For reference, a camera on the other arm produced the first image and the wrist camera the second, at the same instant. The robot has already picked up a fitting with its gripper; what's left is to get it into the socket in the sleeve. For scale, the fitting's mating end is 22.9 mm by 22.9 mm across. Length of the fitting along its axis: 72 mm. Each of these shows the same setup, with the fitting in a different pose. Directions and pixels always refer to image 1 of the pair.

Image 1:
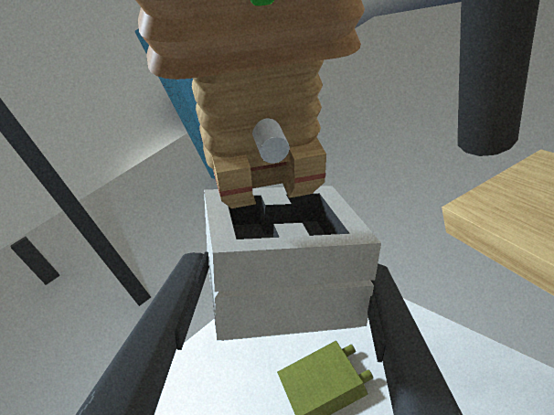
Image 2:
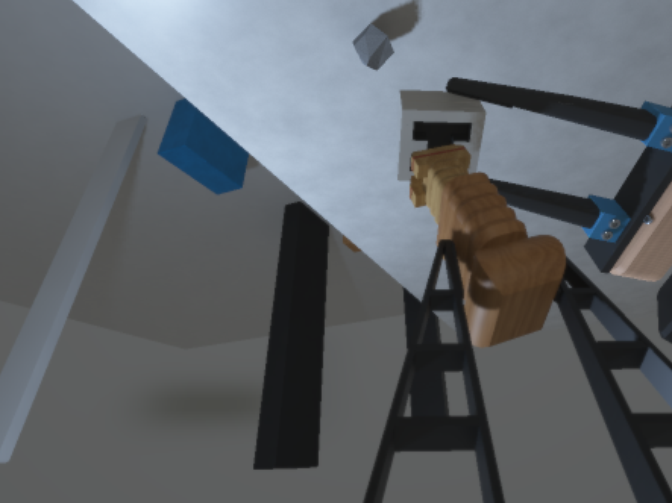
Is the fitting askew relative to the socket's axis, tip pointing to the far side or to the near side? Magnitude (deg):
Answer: 18° to the far side
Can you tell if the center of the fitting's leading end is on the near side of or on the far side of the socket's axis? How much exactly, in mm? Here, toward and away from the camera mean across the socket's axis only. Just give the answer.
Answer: 3 mm to the far side
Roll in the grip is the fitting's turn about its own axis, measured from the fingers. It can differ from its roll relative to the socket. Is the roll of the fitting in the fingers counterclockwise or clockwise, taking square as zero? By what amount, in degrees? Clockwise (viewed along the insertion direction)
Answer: 1° clockwise

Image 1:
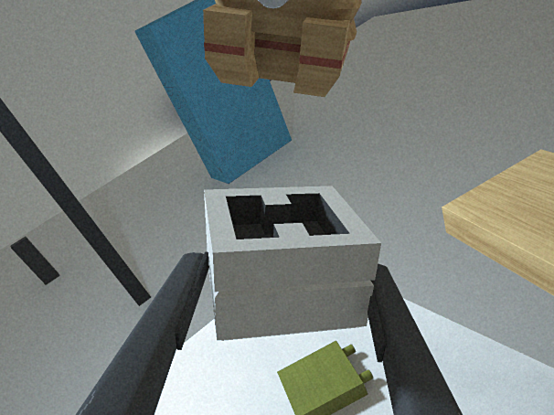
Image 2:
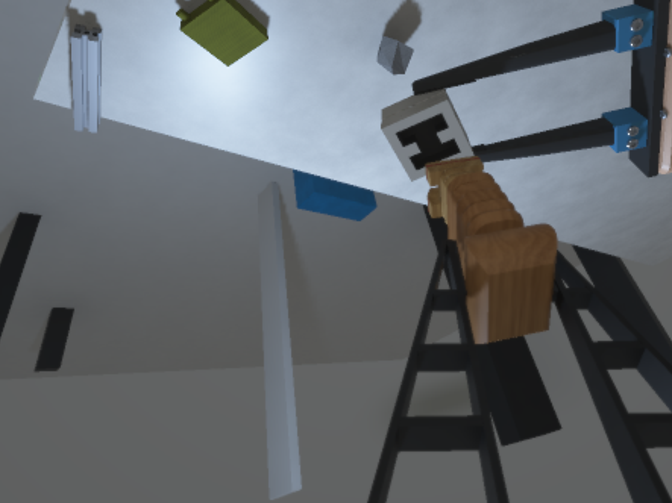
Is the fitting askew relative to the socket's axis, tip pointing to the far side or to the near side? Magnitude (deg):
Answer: 9° to the far side
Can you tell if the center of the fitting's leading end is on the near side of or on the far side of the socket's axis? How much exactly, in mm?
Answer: 6 mm to the near side
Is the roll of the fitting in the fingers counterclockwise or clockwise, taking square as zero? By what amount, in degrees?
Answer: 4° counterclockwise

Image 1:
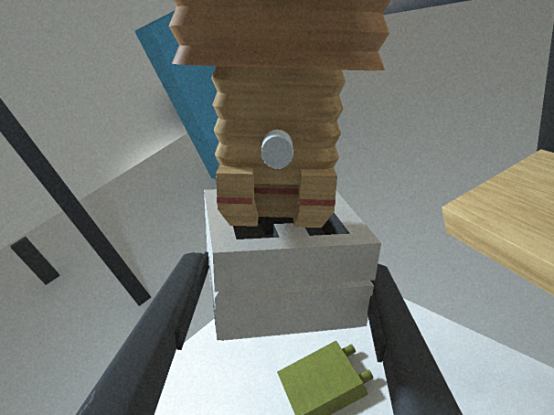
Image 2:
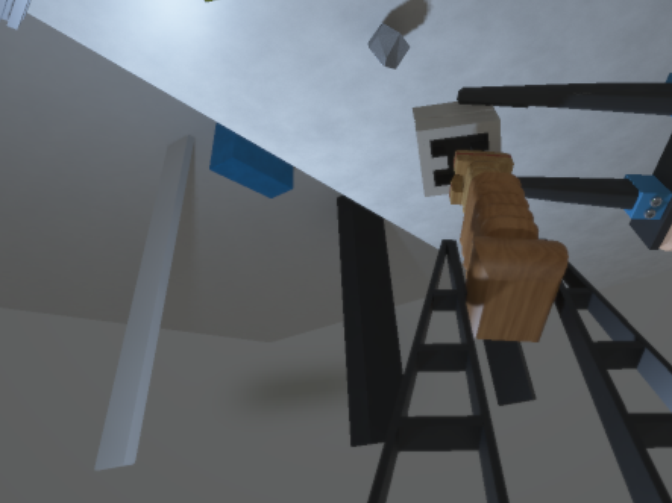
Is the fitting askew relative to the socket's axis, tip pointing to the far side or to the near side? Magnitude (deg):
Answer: 3° to the near side
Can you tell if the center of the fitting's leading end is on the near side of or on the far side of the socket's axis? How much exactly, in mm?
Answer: 7 mm to the near side
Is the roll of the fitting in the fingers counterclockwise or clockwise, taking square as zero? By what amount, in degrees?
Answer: 3° clockwise

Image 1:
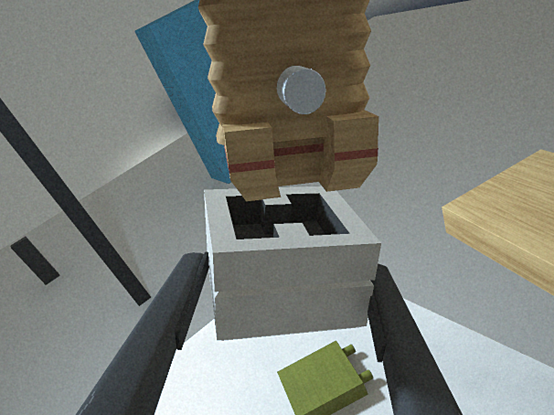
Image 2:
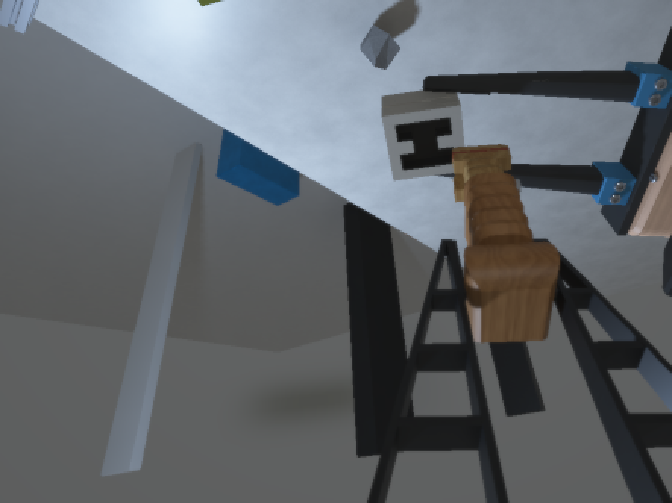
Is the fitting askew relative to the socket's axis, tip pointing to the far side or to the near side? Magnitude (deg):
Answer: 2° to the near side
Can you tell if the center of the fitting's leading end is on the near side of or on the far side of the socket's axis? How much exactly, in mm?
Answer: 21 mm to the near side
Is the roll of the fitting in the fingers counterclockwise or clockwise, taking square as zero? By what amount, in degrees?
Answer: 6° counterclockwise
